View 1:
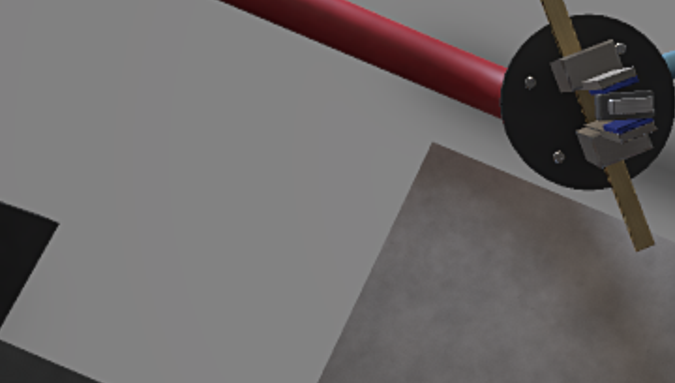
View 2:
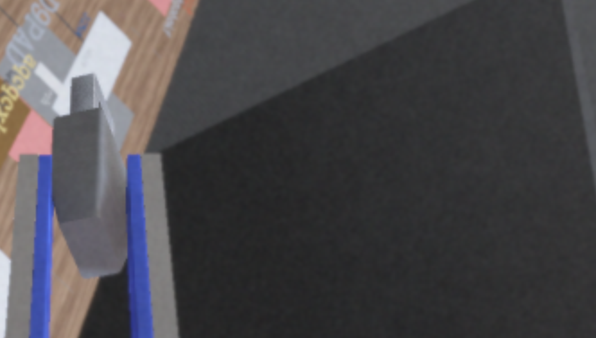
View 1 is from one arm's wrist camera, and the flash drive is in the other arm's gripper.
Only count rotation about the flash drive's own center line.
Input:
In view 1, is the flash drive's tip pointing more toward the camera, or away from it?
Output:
Toward
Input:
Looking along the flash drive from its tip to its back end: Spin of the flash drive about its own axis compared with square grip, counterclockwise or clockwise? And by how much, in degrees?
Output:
16.7° clockwise
